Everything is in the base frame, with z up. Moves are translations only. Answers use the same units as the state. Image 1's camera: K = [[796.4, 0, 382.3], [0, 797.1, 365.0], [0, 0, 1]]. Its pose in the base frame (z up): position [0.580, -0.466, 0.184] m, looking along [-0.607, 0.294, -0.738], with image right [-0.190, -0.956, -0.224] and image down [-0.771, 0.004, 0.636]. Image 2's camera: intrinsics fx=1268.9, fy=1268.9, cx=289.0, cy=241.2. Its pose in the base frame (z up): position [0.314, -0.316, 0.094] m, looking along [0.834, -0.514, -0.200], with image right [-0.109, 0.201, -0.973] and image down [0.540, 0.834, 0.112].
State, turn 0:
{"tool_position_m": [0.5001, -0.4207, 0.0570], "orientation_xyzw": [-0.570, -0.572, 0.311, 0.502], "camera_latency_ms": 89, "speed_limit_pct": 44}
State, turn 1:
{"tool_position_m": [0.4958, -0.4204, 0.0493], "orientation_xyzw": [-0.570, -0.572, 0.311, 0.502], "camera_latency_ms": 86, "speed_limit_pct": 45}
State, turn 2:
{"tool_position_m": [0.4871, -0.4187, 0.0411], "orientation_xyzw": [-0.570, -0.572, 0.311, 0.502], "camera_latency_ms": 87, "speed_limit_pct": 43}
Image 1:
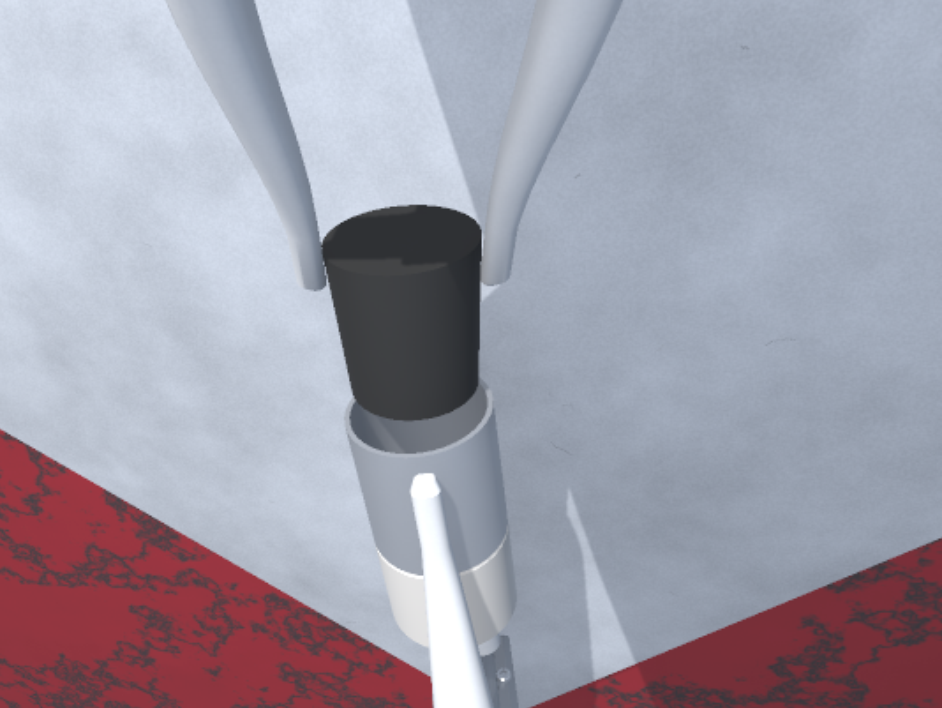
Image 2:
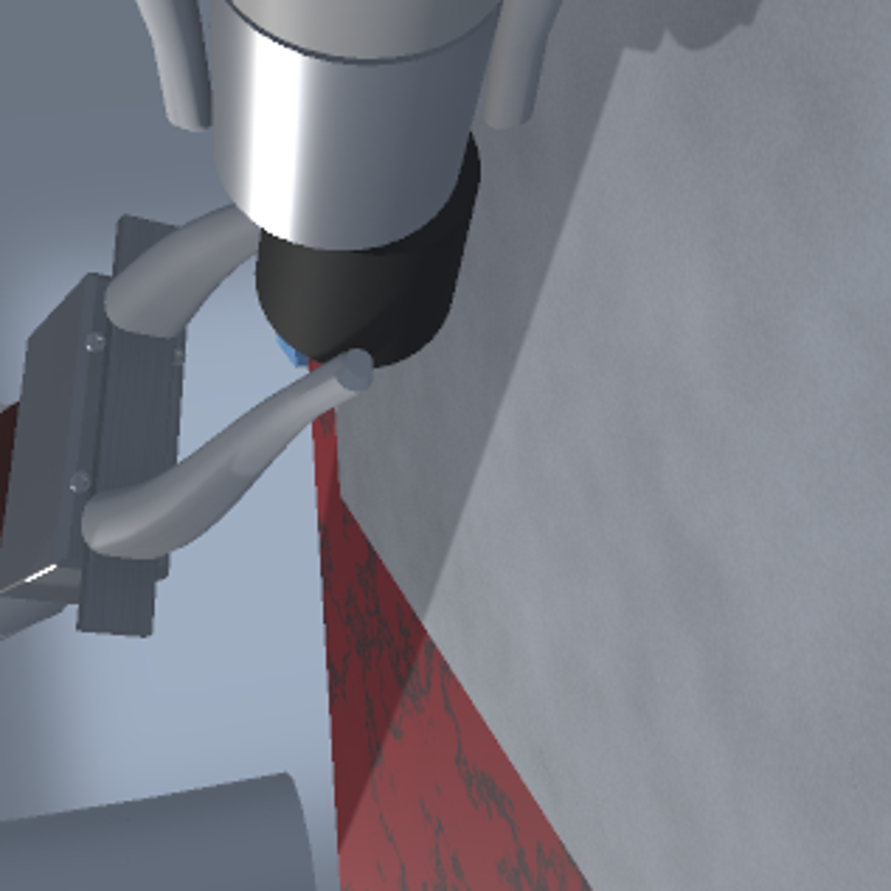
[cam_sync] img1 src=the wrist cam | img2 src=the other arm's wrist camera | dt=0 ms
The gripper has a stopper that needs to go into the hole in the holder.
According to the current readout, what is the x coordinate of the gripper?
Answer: 0.4871 m

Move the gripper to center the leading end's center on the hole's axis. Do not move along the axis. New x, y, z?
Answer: [0.4875, -0.4201, 0.0468]
